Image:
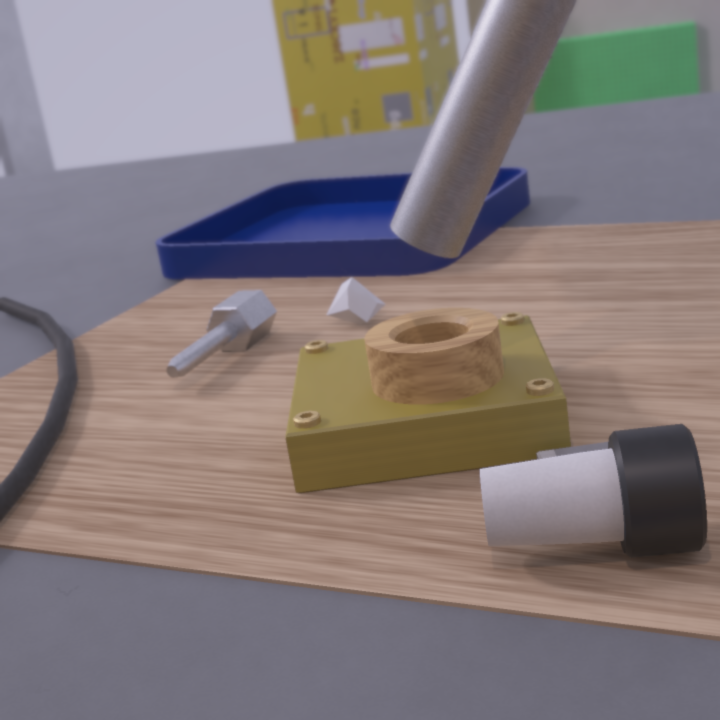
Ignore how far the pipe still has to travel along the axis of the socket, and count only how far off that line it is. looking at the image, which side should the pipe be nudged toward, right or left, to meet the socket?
left
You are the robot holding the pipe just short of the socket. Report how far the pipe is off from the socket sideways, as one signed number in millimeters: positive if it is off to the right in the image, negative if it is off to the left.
+1.7 mm
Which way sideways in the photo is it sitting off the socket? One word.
right
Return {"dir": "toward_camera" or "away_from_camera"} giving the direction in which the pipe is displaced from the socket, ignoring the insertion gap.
{"dir": "toward_camera"}
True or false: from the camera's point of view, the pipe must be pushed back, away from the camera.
True
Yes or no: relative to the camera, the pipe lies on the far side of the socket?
No
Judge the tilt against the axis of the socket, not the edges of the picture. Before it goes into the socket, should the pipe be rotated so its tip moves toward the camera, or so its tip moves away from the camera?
It should be rotated so its tip moves toward the camera.
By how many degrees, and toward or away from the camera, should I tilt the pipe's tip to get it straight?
7 degrees, toward the camera.
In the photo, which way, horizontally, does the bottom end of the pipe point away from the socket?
Left
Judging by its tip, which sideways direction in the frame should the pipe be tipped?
Right
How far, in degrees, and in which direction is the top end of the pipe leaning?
30° to the right
